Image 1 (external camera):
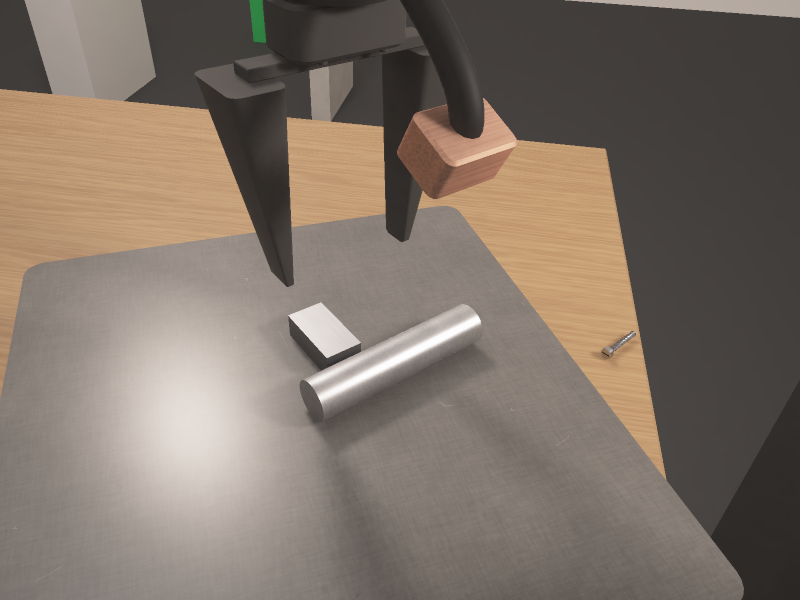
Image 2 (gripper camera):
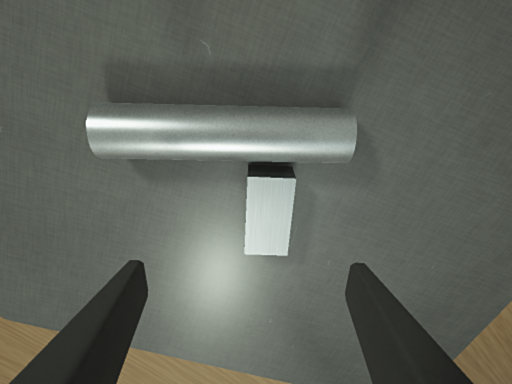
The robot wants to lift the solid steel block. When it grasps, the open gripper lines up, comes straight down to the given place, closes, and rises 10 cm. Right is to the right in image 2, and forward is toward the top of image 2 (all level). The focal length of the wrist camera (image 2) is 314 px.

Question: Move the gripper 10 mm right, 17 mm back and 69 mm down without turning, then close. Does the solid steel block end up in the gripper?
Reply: Yes.

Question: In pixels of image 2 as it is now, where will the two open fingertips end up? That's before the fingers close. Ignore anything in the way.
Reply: [202, 218] and [329, 220]
